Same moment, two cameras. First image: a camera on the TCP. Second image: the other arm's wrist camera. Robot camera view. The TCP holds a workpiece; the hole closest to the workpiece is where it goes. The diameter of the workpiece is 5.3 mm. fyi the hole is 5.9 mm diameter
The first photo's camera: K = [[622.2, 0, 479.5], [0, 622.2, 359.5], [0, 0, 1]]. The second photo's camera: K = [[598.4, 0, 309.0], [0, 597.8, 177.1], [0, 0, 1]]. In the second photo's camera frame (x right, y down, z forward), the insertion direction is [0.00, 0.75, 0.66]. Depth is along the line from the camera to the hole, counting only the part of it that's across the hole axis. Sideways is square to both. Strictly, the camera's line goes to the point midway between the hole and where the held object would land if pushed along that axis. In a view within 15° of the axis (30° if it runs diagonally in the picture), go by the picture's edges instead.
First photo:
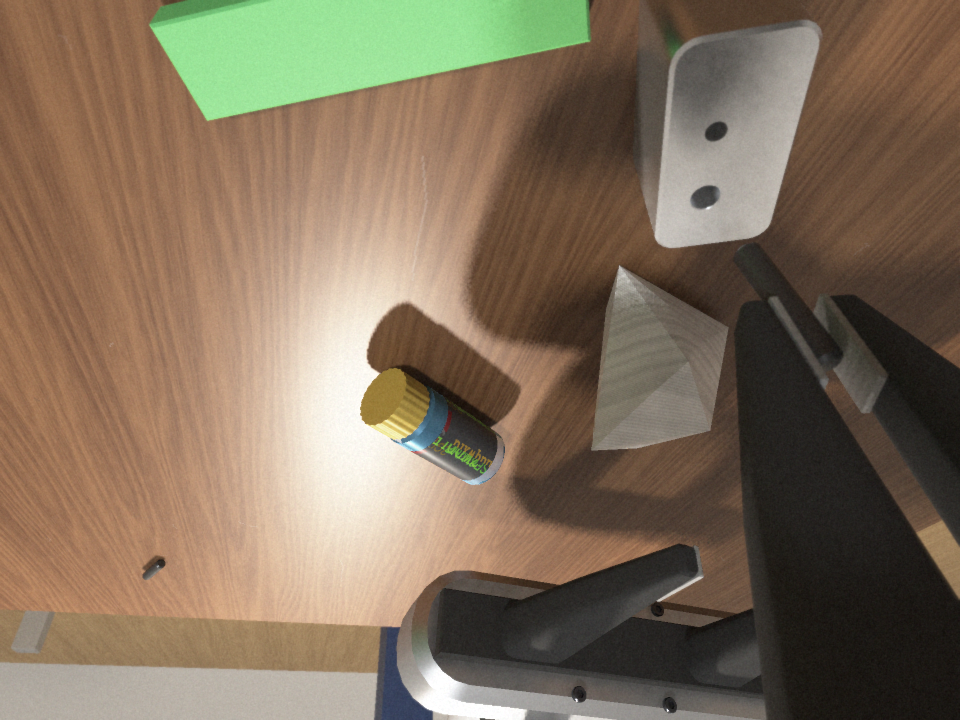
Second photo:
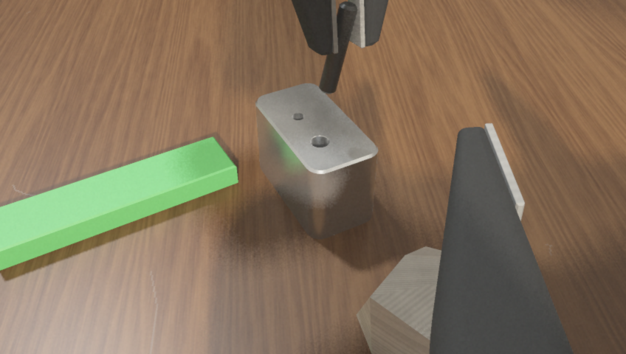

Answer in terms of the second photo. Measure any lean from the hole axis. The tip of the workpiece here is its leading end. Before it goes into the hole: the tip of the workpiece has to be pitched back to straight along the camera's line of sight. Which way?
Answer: Away from the lens
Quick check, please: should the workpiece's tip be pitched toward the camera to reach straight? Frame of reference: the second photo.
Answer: No
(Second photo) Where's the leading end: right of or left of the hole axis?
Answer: Right
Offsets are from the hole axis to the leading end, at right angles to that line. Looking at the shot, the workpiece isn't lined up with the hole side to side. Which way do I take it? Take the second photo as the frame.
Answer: Left
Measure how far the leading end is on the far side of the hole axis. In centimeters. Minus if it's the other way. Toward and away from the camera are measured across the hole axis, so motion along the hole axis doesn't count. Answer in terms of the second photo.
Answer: 0.24
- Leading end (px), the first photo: [744, 250]
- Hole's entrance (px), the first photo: [705, 197]
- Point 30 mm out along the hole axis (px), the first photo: [746, 306]
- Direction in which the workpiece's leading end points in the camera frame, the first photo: [-0.24, -0.77, 0.59]
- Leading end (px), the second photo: [326, 90]
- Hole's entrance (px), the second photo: [319, 141]
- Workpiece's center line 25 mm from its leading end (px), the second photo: [347, 12]
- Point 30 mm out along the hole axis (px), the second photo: [320, 58]
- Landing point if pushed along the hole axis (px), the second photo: [326, 136]
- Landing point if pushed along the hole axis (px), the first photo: [720, 191]
